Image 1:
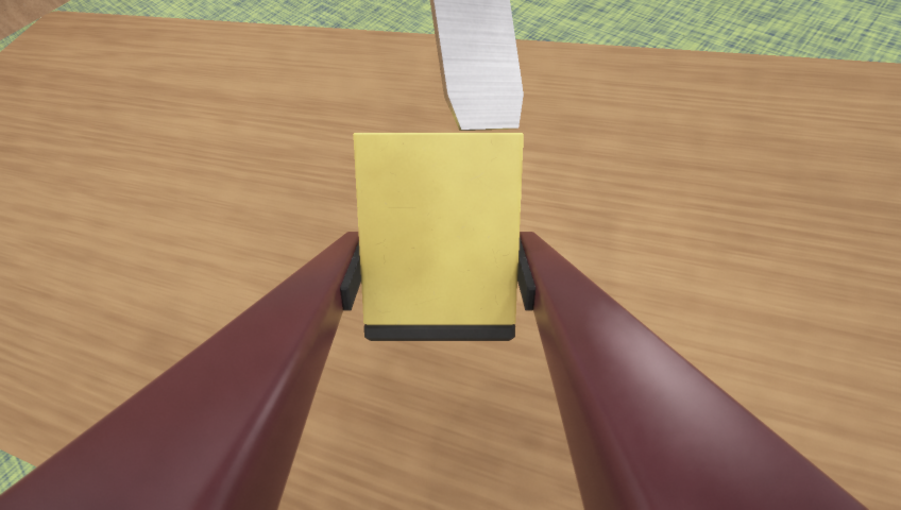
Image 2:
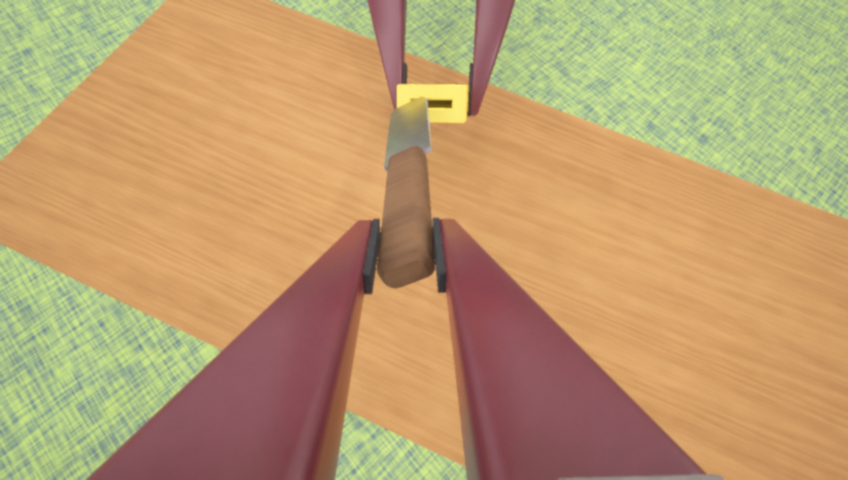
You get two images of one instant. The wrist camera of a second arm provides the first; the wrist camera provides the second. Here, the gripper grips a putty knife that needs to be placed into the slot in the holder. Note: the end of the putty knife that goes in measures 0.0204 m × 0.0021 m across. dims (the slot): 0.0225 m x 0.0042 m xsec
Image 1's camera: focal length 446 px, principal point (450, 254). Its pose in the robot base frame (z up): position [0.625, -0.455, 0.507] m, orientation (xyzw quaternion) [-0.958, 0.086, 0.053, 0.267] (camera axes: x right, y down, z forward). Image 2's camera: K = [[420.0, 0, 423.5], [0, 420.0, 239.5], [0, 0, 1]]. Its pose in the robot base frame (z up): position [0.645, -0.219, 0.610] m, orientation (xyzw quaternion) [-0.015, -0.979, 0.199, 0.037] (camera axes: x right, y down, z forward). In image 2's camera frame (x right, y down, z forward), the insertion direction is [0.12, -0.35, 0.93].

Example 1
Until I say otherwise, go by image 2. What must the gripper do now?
Tilt the putty knife's rear end 8.3° left and 14.1° up in the image, pivoting on its leading end. Roll it 25.1° clockwise, as seen from its rear end. Shift the putty knife 1.20 cm right. Then guide it straight in.

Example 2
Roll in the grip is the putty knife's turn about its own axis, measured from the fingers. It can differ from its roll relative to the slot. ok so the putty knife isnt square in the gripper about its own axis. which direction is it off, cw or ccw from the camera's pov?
ccw

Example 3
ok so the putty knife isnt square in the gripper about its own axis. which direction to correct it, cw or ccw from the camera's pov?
cw

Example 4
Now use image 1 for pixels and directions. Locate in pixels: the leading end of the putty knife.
(489, 129)

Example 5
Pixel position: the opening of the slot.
(439, 132)

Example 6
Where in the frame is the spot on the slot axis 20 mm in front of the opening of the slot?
(438, 41)

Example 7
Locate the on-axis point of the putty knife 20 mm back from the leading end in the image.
(477, 45)

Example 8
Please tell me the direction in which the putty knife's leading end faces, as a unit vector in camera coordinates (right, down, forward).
[0.15, 0.99, 0.02]

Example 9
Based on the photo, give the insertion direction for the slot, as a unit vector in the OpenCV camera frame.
[0.00, 0.96, 0.26]

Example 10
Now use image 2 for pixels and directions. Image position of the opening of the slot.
(431, 104)

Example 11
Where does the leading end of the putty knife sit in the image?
(408, 103)

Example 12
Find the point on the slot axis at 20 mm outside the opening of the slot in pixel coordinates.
(426, 105)

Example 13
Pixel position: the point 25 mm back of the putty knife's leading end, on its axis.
(408, 118)

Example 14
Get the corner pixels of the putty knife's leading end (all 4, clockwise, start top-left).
(395, 108), (421, 96), (422, 97), (396, 110)

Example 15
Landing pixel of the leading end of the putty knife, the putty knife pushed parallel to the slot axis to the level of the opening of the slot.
(409, 103)

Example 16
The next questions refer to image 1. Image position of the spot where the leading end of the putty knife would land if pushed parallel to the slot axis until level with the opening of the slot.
(489, 132)

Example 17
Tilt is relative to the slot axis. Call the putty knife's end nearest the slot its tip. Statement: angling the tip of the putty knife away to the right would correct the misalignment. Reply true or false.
false
